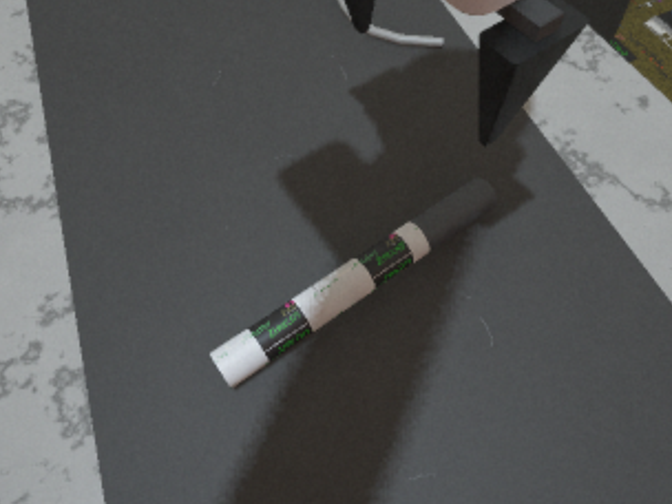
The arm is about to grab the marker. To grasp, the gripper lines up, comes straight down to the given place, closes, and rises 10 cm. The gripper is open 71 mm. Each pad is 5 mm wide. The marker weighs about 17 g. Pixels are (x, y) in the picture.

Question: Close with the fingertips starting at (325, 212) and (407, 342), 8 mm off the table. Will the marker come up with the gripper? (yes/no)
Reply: yes
